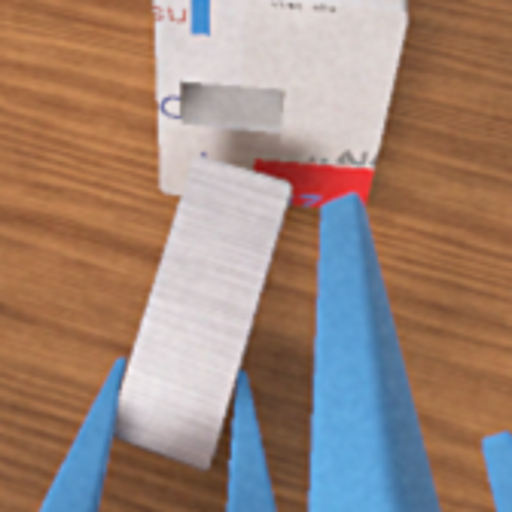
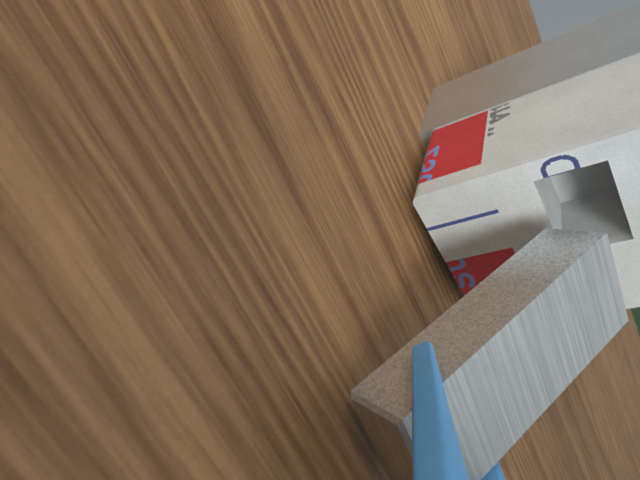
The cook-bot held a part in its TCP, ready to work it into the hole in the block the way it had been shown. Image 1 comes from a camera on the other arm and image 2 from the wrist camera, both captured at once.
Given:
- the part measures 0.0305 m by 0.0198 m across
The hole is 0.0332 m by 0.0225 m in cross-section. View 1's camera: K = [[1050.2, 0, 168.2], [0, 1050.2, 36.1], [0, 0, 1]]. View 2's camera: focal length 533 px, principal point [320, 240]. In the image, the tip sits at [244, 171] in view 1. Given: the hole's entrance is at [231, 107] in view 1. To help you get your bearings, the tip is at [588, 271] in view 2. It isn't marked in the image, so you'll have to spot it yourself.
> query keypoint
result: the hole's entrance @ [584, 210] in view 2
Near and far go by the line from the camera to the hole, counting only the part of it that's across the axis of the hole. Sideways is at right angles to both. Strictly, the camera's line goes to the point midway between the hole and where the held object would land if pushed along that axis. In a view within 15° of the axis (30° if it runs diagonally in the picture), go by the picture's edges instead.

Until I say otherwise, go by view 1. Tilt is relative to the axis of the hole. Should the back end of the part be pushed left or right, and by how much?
Right, 12°
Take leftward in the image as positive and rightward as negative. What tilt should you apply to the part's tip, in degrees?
12°
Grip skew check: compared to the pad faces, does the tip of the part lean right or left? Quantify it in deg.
12 degrees right
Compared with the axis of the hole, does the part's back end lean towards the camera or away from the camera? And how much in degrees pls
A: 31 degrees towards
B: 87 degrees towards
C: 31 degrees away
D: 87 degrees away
C
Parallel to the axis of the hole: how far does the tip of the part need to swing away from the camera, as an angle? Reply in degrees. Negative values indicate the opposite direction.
31
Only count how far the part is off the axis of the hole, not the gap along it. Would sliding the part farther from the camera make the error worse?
Yes
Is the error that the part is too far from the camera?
Yes
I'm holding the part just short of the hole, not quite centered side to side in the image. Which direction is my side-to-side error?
Rightward.
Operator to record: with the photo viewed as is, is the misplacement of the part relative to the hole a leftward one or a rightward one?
Rightward
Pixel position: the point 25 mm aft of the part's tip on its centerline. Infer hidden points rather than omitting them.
[221, 249]
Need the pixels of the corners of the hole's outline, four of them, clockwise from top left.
[180, 81], [285, 89], [280, 132], [180, 124]
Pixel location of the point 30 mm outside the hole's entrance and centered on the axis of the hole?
[224, 184]
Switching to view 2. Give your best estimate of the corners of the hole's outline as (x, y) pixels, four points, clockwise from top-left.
[533, 181], [608, 160], [633, 239], [563, 253]
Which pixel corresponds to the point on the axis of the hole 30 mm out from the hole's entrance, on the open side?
[590, 271]
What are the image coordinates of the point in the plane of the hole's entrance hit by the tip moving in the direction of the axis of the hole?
[583, 225]
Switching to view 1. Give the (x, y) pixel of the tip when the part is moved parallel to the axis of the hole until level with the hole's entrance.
[249, 112]
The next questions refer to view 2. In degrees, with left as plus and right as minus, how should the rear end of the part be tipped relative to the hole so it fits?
-32°
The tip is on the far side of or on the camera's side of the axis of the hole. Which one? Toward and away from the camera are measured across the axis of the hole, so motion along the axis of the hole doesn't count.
Far side
